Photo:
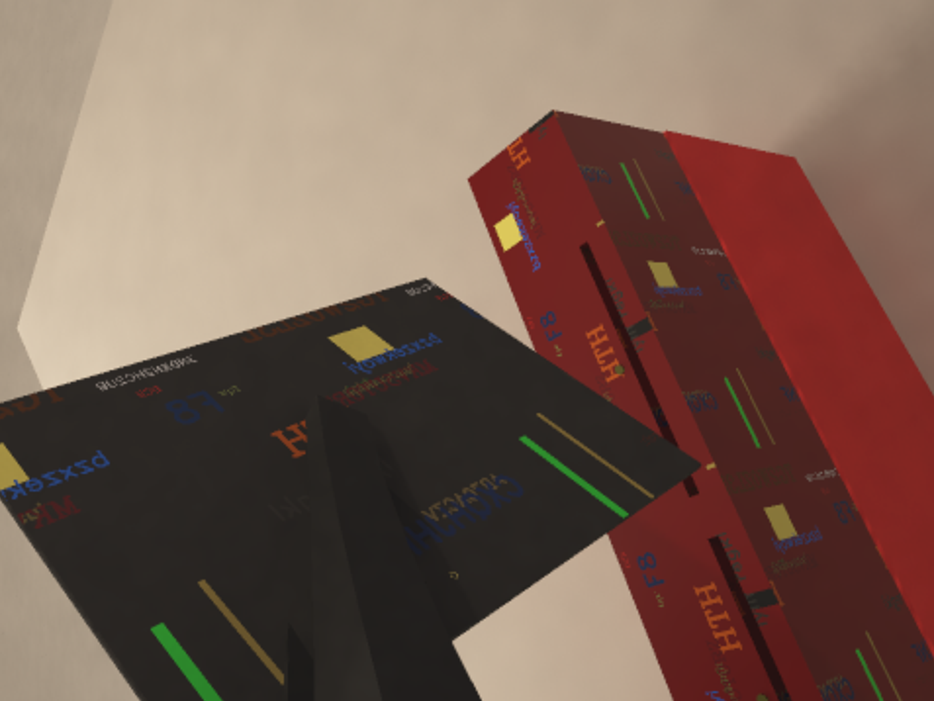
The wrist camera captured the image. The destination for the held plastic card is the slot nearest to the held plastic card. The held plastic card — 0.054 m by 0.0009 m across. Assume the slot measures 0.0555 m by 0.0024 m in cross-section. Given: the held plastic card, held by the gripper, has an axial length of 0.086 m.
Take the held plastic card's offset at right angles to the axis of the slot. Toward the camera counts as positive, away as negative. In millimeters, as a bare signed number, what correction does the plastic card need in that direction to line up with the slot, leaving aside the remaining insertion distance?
-17.4
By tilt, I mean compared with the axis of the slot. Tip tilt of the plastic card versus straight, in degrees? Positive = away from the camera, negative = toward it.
+3.1°
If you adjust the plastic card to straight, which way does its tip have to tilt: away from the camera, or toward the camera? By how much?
Toward the camera, 3.1 degrees
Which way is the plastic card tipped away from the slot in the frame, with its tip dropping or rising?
rising
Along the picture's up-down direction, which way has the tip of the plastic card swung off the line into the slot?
Upward
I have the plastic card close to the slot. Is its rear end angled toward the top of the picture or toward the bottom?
Bottom
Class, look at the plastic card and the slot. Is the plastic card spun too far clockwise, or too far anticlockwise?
anticlockwise
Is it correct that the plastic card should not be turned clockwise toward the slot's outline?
No
